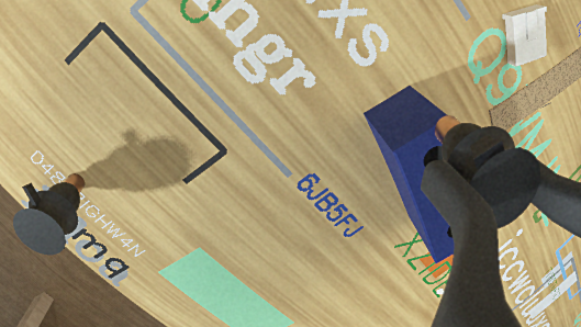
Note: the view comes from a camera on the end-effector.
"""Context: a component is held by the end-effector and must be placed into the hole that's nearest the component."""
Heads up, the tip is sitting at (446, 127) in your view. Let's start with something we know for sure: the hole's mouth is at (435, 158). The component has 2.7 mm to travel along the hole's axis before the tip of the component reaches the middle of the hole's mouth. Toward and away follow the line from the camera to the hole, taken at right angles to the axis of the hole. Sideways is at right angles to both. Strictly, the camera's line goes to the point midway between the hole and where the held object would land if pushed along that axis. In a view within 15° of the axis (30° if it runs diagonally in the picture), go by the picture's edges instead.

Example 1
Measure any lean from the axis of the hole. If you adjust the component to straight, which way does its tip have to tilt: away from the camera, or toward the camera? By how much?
Toward the camera, 5 degrees
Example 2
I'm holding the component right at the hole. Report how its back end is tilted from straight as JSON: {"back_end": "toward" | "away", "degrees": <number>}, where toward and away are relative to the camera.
{"back_end": "toward", "degrees": 5}
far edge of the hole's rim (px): (442, 165)
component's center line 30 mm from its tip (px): (486, 172)
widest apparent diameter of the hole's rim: 27 px
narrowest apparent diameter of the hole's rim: 20 px
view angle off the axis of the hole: 39 degrees
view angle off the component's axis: 33 degrees
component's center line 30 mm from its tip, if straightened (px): (495, 172)
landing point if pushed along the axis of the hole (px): (442, 124)
